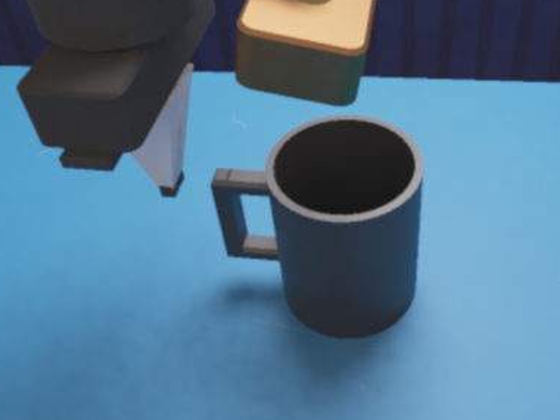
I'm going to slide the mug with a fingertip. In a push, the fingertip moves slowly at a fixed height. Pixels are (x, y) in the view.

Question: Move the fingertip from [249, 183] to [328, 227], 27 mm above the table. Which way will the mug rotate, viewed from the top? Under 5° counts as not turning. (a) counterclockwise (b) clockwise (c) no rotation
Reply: b
